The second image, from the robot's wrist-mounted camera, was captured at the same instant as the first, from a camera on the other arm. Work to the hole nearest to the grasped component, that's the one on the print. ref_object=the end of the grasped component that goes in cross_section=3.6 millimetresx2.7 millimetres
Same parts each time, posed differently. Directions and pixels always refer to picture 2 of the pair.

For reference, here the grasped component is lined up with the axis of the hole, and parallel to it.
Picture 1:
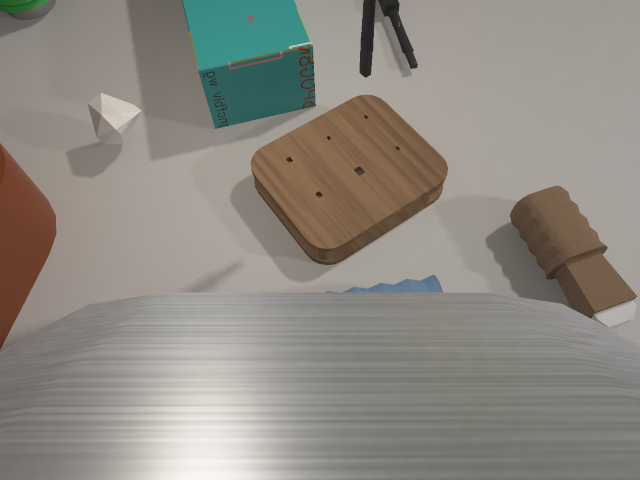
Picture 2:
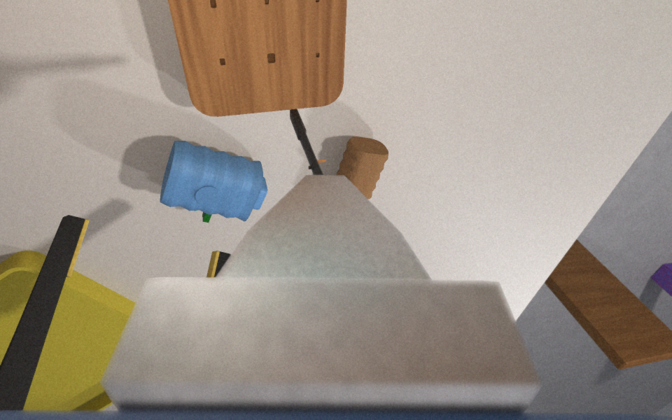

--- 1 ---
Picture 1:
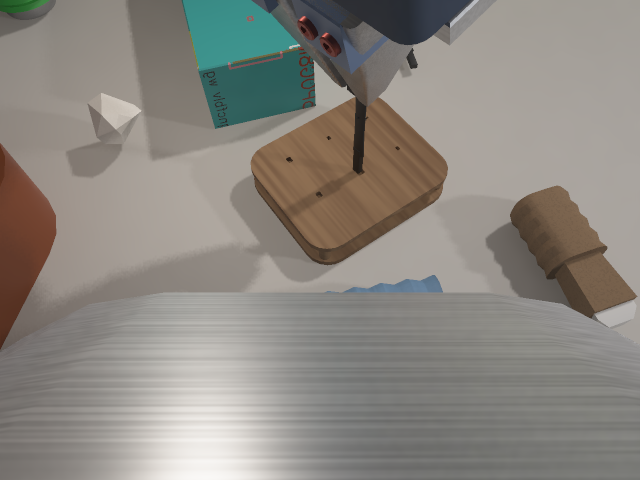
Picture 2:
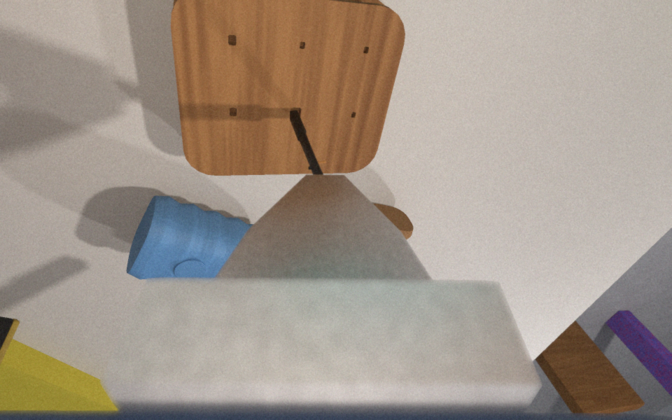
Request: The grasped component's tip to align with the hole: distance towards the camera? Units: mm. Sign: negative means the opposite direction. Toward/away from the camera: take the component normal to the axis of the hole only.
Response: -0.4
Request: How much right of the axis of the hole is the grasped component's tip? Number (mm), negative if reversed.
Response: -0.9
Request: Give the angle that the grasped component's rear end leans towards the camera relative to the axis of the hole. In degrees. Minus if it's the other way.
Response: 0
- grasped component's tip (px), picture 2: (293, 115)
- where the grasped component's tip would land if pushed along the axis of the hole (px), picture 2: (292, 113)

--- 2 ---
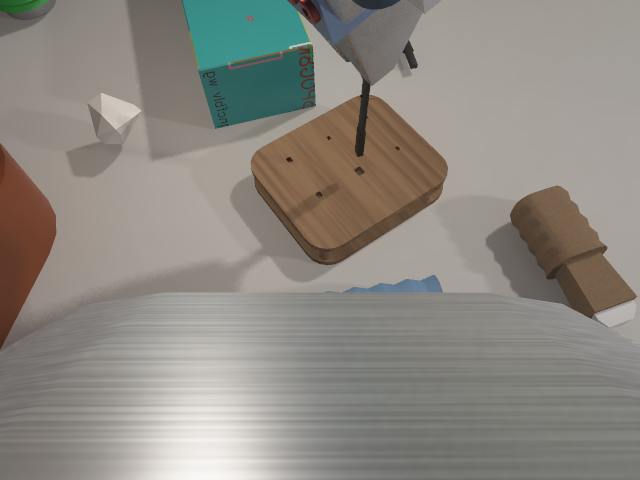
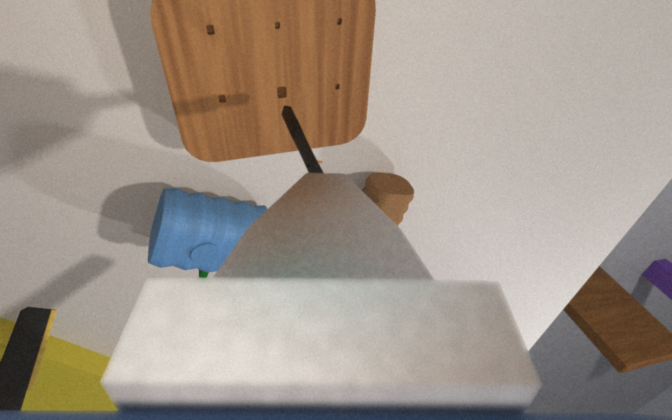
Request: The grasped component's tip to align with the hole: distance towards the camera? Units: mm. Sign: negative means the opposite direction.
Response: +0.1
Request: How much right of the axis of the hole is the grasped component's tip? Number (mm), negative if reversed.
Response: -1.3
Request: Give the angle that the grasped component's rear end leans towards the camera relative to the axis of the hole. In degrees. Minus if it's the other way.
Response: -2
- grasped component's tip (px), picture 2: (286, 110)
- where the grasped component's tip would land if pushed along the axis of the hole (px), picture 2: (278, 94)

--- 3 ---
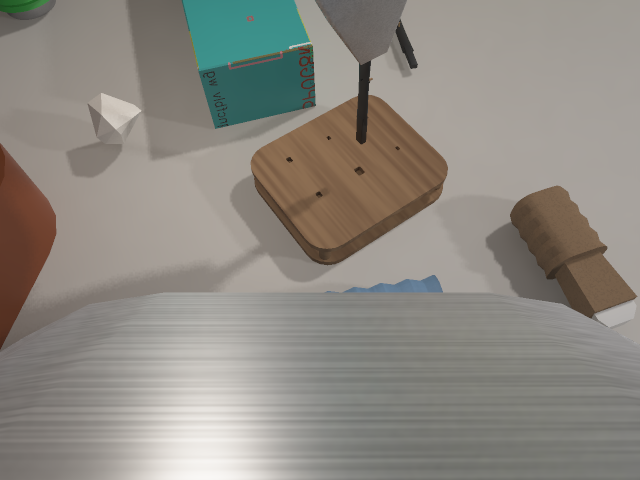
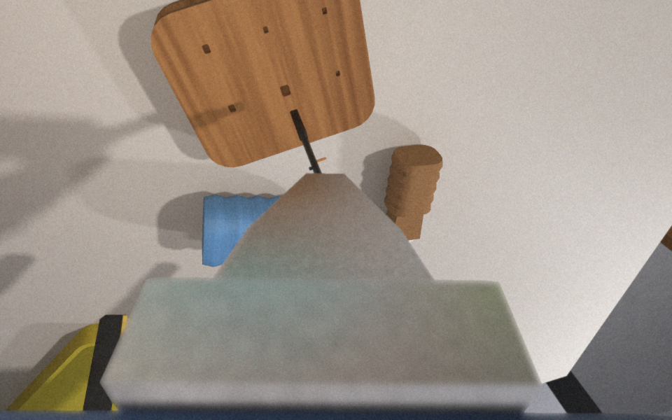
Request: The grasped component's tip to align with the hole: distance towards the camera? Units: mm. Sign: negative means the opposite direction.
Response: 0.0
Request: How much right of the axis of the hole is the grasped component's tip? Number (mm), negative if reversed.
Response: 0.0
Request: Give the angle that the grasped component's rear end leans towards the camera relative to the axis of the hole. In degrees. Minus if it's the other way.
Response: 0
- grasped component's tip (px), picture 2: (294, 114)
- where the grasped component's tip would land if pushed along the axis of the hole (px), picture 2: (285, 90)
